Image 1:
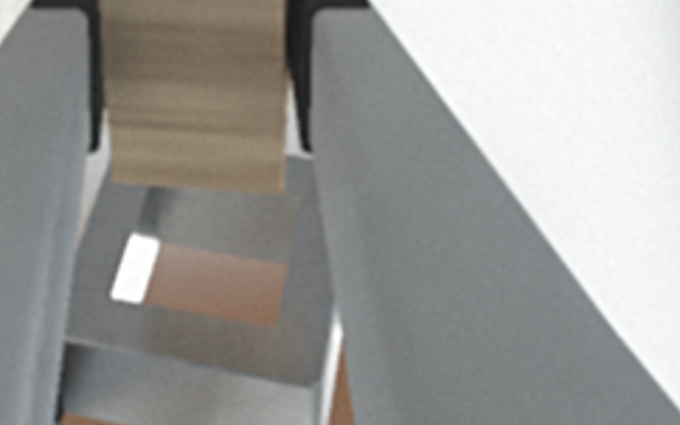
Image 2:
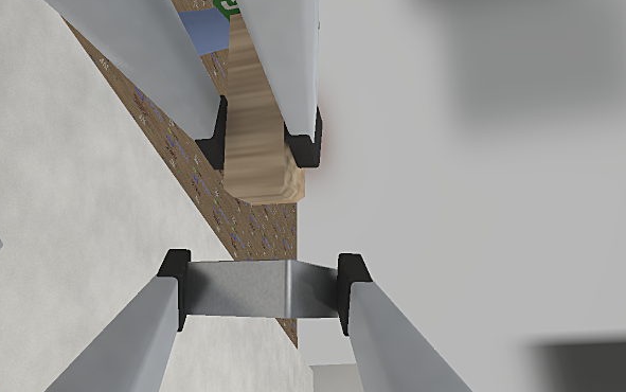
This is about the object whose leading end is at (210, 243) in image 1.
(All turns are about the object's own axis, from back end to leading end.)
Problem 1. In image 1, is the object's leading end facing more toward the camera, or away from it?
toward
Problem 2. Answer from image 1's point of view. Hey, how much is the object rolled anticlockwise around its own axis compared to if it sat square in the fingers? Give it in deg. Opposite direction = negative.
-30
